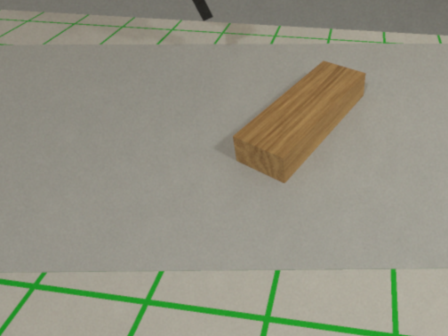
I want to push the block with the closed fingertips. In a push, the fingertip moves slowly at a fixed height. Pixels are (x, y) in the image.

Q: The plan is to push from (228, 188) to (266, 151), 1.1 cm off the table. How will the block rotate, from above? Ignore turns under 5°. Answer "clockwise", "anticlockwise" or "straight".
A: straight
